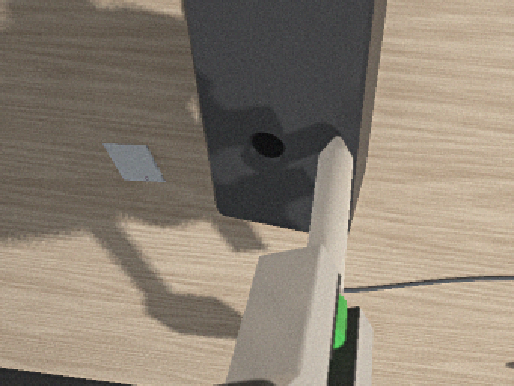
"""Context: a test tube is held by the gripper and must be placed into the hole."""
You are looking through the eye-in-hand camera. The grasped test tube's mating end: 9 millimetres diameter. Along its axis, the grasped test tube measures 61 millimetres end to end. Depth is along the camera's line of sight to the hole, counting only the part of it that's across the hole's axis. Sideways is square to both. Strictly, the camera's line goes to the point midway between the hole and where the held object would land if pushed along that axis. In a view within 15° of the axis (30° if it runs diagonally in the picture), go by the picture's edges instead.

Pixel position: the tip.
(337, 139)
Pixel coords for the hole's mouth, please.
(267, 147)
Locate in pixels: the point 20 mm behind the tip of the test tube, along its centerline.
(332, 193)
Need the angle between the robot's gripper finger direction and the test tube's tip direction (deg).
3
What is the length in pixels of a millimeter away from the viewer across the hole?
2.5
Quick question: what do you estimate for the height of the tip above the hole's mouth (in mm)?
3.5
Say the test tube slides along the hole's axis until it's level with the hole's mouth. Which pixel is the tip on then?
(340, 130)
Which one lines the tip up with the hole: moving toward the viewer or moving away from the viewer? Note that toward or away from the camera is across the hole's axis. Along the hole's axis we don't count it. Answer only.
Away
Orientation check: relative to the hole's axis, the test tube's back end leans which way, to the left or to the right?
Right
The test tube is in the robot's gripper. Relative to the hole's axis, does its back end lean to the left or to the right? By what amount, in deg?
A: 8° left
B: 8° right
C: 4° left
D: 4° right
B
